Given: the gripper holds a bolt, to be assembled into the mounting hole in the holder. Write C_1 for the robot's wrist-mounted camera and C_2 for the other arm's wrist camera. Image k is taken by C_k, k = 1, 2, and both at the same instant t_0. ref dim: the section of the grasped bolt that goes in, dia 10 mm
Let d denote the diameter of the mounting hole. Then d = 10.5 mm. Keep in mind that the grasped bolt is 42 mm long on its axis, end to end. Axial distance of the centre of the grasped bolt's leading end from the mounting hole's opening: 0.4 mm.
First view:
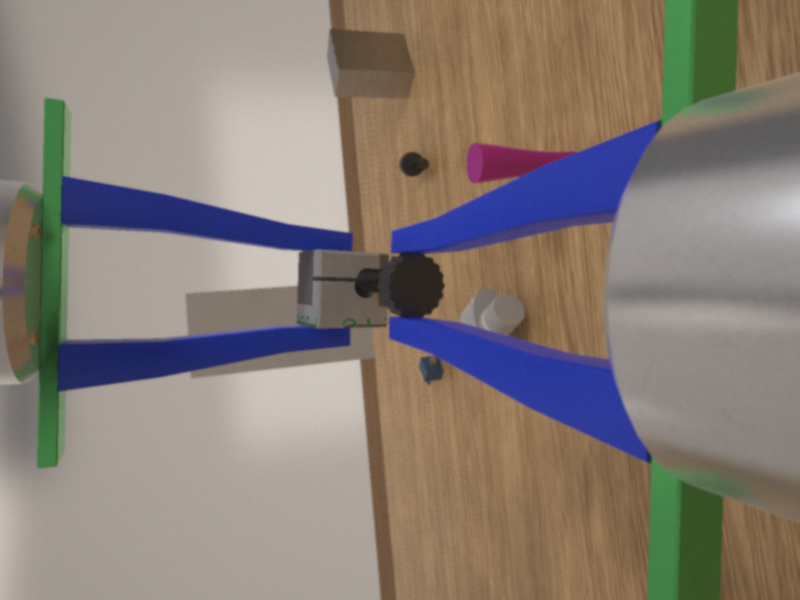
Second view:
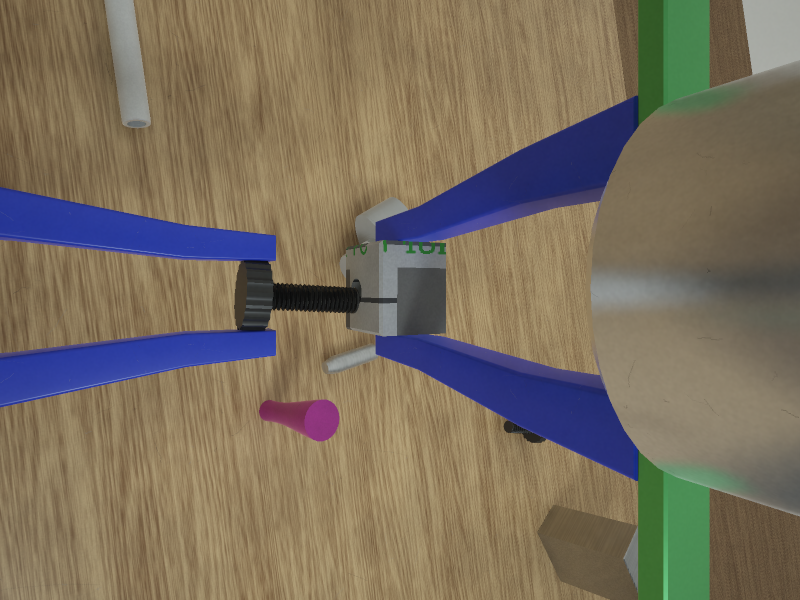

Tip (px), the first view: x=366, y=279
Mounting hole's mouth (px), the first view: x=365, y=286
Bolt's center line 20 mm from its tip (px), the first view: x=388, y=282
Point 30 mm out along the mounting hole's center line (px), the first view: x=400, y=287
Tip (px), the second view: x=354, y=300
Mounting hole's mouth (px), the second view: x=356, y=292
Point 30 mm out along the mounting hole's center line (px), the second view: x=275, y=292
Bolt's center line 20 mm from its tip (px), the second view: x=302, y=297
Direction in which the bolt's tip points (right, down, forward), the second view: [0.89, 0.06, 0.45]
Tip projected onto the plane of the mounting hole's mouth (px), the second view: x=356, y=300
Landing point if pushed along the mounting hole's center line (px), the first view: x=365, y=279
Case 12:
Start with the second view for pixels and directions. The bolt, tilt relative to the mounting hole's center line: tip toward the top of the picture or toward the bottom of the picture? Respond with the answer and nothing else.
Down
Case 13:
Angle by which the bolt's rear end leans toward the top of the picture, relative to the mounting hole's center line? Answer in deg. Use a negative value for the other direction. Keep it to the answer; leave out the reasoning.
3
